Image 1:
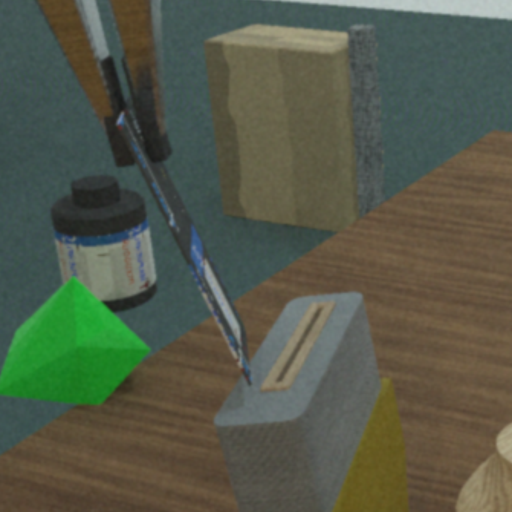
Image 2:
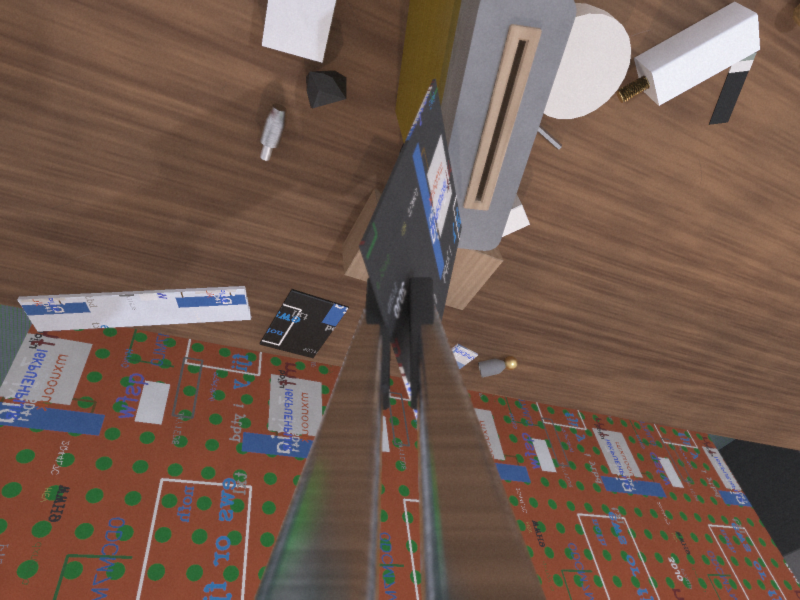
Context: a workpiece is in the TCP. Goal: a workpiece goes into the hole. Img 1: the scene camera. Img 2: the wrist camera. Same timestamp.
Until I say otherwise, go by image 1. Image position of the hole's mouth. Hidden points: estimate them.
[300, 341]

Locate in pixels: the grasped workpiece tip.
[247, 355]

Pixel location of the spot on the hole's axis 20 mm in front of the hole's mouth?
[287, 286]

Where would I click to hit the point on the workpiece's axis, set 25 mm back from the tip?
[213, 288]

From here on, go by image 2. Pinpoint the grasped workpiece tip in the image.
[448, 159]

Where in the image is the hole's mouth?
[498, 130]

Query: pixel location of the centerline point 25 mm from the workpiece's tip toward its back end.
[437, 199]

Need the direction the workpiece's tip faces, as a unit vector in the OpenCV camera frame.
[0.21, -0.66, 0.72]

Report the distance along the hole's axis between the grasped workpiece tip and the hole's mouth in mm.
2 mm

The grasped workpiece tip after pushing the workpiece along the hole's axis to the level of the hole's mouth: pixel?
[448, 157]

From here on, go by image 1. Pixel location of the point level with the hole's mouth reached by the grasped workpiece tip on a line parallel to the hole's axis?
[248, 361]

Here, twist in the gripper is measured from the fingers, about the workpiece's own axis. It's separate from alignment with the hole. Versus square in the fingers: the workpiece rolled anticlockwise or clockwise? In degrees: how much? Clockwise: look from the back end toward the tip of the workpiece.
13 degrees anticlockwise

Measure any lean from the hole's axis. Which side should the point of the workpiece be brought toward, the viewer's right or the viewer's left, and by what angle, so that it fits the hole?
The viewer's left, 11°

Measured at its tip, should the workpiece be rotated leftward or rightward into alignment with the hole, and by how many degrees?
Leftward, 11°

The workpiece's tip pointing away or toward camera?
toward

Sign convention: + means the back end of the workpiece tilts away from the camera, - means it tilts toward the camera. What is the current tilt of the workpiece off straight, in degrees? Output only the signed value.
+4

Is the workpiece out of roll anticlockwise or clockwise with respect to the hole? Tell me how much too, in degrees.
21 degrees anticlockwise

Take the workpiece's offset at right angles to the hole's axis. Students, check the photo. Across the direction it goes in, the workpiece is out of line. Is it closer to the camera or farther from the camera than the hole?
Closer

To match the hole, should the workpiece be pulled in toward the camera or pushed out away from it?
Pushed out

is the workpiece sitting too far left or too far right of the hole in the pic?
too far left

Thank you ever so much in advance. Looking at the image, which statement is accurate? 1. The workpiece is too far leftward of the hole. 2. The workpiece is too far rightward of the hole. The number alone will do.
1

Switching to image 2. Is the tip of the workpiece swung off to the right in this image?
Yes.

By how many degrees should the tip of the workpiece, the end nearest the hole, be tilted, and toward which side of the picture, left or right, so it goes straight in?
11° to the left
